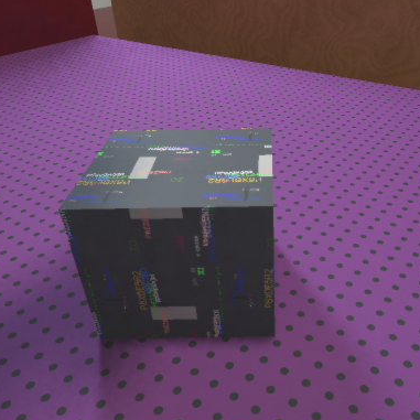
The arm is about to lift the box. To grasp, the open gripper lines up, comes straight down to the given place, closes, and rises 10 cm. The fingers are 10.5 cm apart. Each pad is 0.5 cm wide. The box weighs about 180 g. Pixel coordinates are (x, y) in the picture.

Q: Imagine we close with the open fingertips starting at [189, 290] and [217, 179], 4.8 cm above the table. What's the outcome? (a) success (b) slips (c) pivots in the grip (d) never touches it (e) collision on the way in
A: a
